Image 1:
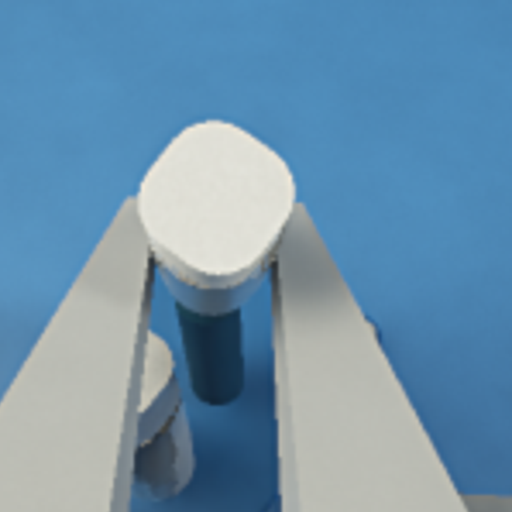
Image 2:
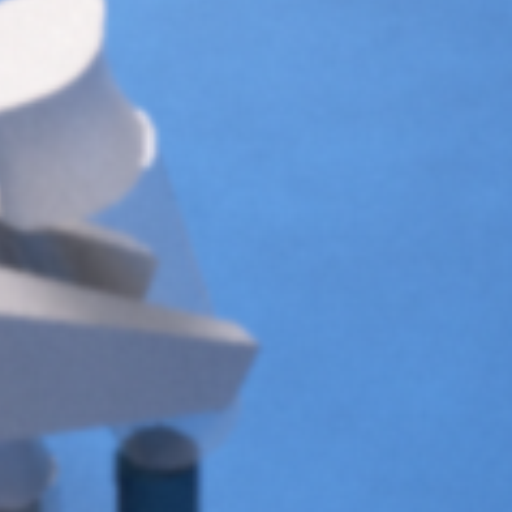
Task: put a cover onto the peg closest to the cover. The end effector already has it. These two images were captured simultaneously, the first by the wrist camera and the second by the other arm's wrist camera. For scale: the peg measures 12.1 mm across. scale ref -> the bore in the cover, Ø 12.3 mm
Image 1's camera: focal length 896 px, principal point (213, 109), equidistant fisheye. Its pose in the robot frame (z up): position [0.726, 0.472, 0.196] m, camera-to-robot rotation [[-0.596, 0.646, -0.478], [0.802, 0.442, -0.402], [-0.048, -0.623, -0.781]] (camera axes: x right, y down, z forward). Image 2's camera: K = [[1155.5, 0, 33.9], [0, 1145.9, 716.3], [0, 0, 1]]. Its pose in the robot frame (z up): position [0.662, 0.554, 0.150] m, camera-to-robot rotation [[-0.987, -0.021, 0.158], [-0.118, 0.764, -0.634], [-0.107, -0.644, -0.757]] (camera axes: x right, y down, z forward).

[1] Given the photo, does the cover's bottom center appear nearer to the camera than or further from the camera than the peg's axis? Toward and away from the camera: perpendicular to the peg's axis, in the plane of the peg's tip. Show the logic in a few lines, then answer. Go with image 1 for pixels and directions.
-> Image 1: bottom at (212, 266), peg at (206, 289)
Image 2: bottom at (177, 418), peg at (155, 442)
Let g be the gap along the axis, d the offset away from image 1's camera, and s the offset to the right in image 1
s ≈ 1.5 mm
In image 1 it looks 4.0 mm out along the axis: 0.46 g + 0.89 d - 0.01 s = 4.0
In image 2 it looks 3.1 mm out along the axis: 0.8 g + 0.37 d - 0.47 s = 3.1
Solving: g = 3.5 mm, d = 2.7 mm
=> further
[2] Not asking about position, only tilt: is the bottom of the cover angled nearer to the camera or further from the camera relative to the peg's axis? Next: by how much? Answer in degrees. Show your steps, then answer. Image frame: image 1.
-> Bottom at (212, 266)
50 mm back along its center line: (215, 208)
If it were straight, that would be at (193, 86)
The difference has a component of 109.0 px nearer to the camera
At about 6.26 px/mm, that's 109.0 / 6.26 = 17.4 mm
Its top leans asin(17.4 / 50) = 20° that way, so its bottom points further from the camera
=> further, 20°
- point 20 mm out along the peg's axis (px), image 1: (199, 233)
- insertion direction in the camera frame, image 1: [0.05, 0.62, 0.78]
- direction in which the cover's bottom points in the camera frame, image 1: [-0.01, 0.32, 0.95]
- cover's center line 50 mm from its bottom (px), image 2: (44, 105)
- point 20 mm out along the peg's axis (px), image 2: (151, 312)
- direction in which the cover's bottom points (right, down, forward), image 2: [0.37, 0.42, 0.83]
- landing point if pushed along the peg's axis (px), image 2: (177, 439)
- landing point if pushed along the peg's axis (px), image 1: (213, 275)
